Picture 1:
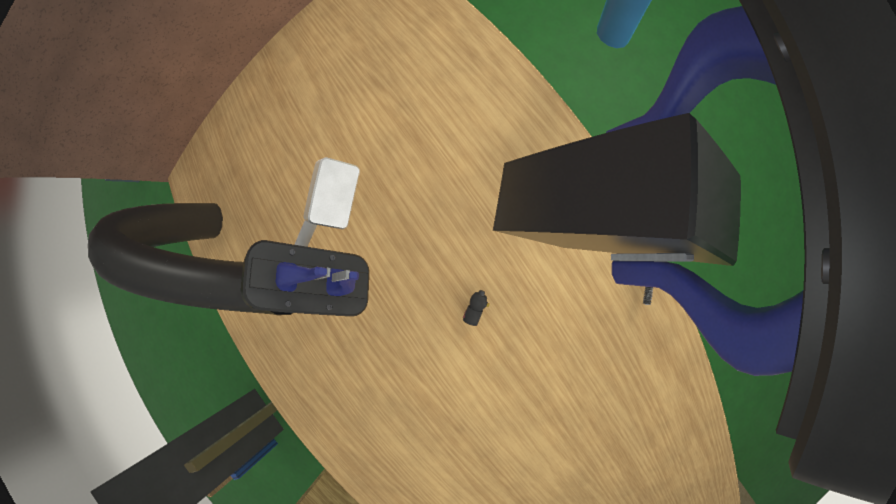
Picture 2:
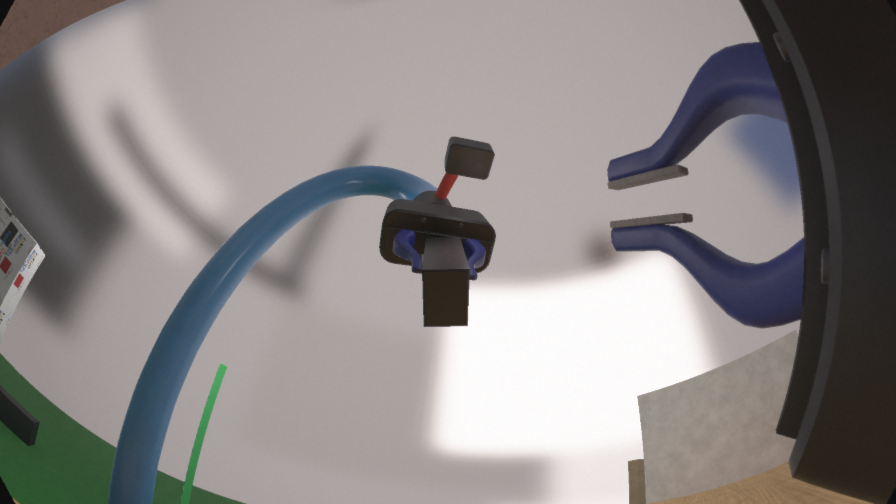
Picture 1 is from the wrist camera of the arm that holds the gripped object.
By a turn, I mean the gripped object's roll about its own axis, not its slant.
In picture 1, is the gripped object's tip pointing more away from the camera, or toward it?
away

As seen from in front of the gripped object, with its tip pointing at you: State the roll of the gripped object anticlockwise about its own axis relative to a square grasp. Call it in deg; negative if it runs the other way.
10

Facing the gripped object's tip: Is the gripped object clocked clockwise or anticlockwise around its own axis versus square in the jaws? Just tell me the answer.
anticlockwise
